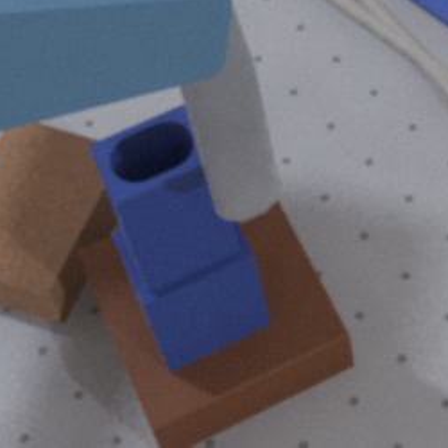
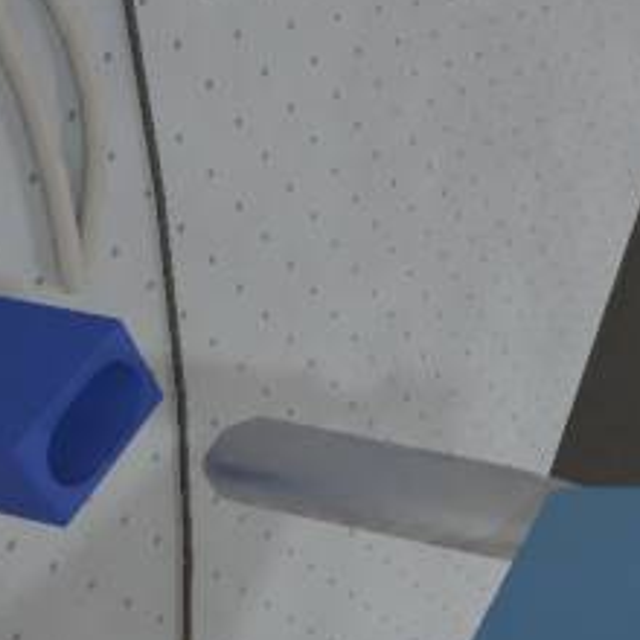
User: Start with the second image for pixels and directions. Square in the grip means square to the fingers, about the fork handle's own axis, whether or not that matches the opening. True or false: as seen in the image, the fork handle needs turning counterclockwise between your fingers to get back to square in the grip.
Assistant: False

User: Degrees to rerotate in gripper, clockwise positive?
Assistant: +13°

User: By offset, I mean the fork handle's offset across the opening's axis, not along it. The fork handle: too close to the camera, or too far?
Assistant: Too far
